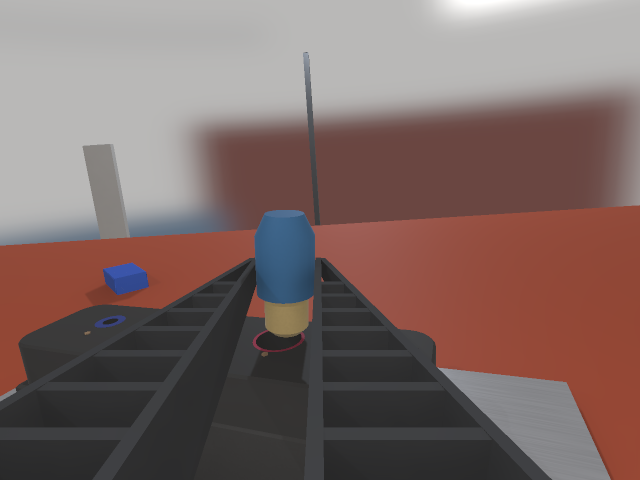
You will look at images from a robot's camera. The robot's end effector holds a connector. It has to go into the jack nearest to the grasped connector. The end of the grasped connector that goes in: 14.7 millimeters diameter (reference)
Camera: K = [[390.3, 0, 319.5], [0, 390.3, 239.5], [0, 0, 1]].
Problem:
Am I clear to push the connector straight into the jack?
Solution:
No. Swing the connector's tail end 4° left and 3° farther from the camera, pivoting on its tip. Move the connector 3 mm left and 2 mm closer to the camera. Then guide it straight in.

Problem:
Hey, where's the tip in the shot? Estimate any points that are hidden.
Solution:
(287, 329)

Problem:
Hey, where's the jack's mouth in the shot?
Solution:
(278, 338)

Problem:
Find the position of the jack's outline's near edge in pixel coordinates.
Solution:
(279, 350)

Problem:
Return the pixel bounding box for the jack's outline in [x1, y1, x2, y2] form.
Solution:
[255, 328, 301, 350]

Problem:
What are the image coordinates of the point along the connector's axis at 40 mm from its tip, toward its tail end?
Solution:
(284, 214)

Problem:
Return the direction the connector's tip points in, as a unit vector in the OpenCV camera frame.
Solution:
[0.00, 0.97, 0.26]

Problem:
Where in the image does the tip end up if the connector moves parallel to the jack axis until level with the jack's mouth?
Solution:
(287, 334)

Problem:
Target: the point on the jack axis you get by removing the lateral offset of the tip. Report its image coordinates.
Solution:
(278, 333)
